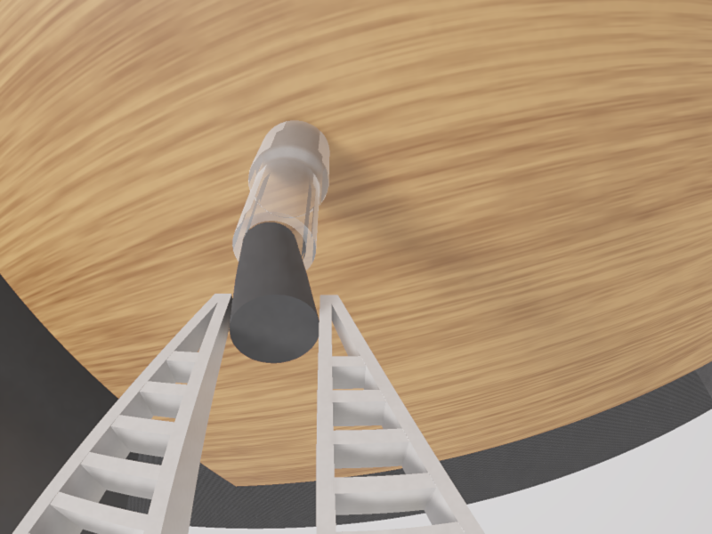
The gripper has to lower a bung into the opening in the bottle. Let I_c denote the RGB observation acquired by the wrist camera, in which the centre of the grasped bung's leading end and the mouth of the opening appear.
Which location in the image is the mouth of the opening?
(273, 248)
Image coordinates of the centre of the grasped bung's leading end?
(269, 246)
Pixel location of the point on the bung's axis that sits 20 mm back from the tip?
(271, 282)
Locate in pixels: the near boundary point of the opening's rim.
(279, 221)
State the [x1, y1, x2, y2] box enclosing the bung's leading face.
[242, 221, 296, 270]
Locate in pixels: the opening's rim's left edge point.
(242, 241)
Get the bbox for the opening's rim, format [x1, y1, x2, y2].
[242, 221, 305, 273]
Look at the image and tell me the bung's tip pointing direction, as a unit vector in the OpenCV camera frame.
[-0.22, -0.53, 0.82]
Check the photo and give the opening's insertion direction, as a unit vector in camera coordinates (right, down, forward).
[-0.05, -0.62, 0.78]
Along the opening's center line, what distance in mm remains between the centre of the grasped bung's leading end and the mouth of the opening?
2 mm
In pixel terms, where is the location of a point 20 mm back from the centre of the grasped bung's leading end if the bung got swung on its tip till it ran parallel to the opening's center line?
(260, 288)
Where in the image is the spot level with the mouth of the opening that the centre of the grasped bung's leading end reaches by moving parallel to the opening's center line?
(270, 243)
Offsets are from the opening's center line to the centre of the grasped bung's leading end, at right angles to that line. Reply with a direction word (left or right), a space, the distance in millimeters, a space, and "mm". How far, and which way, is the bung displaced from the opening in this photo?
left 1 mm
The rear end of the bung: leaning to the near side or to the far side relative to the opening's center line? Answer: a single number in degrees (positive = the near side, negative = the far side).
8
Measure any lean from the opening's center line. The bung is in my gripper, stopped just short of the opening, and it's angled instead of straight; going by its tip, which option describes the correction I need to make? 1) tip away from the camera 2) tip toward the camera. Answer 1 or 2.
2
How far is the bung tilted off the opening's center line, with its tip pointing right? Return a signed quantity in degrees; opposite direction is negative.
-7
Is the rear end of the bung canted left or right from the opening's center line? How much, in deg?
7° right
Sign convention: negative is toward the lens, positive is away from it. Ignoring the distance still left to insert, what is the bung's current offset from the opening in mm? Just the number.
-2
